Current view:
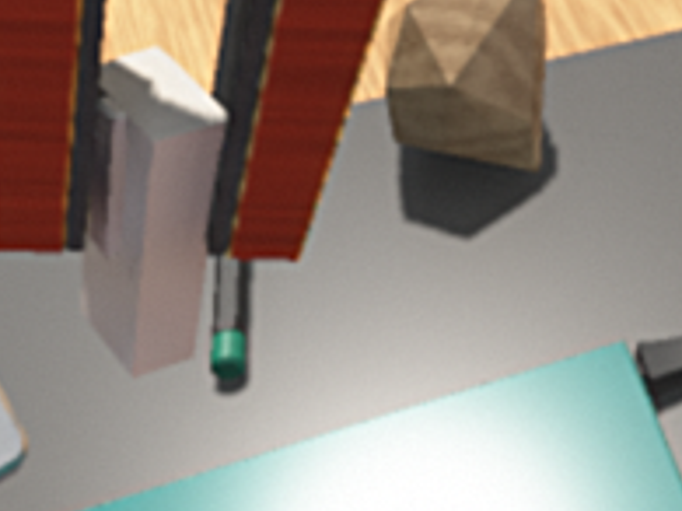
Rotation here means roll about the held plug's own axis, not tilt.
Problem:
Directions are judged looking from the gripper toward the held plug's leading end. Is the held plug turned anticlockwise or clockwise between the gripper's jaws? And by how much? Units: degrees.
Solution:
Anticlockwise, 26°
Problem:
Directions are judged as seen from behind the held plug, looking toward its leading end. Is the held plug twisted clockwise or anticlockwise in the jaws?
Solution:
Anticlockwise
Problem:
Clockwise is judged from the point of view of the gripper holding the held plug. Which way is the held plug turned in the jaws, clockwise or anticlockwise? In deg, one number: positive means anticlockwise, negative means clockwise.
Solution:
+26
